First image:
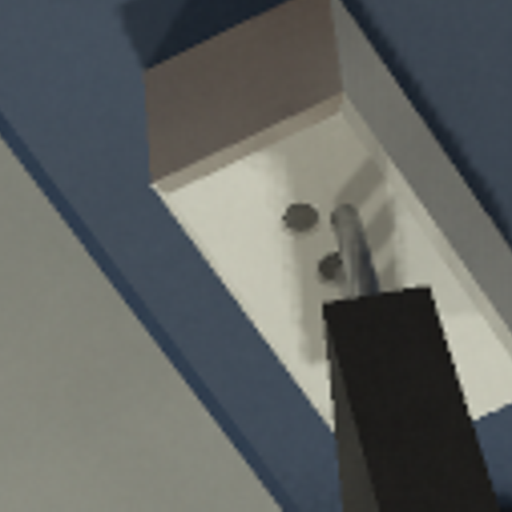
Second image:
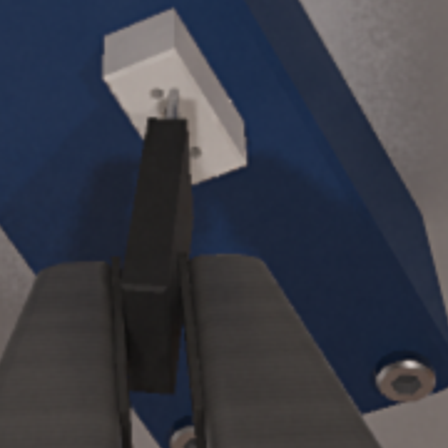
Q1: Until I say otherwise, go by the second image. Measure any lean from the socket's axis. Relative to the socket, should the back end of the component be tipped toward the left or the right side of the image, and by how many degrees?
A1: Toward the right side, 6 degrees
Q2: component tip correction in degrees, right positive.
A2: -6
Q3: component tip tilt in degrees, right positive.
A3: 6
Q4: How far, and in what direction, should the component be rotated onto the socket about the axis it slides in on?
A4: 24 degrees counterclockwise
